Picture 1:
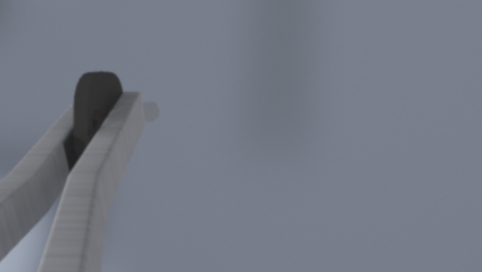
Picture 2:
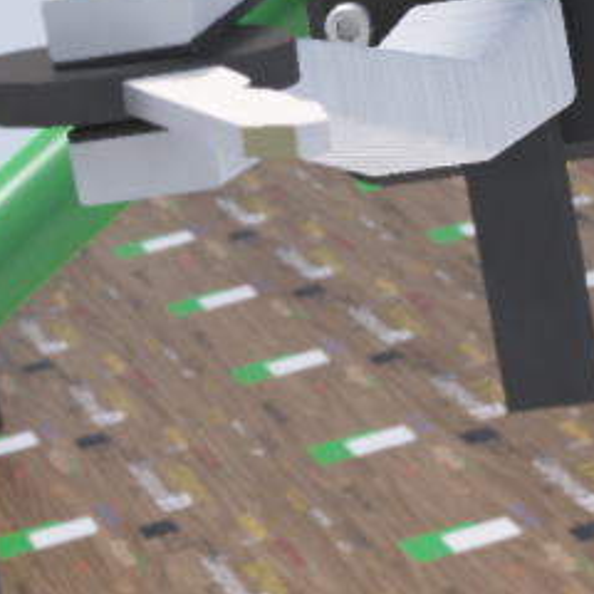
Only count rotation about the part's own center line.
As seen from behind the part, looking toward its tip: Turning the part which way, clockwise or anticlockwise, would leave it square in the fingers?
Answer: Clockwise

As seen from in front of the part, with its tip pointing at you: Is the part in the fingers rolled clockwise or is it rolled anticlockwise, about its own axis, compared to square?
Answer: Clockwise
